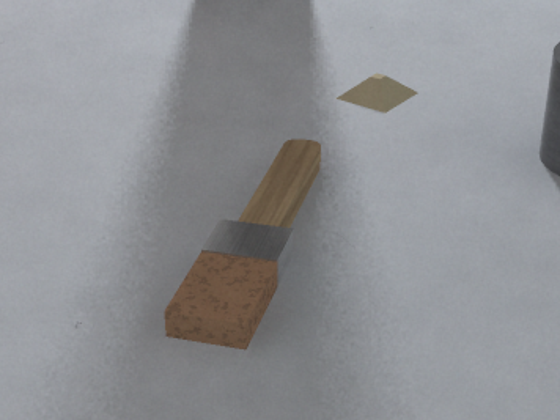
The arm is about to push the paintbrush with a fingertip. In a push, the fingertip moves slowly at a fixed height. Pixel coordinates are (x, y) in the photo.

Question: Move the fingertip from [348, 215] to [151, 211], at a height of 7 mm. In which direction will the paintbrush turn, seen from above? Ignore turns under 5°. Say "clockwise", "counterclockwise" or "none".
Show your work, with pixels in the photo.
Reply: In the photo, it goes mostly left.
The center of mass is at [255, 239].
The push's line passes above the center of mass.
Pushing left, above the center of mass, turns it counterclockwise.
Answer: counterclockwise
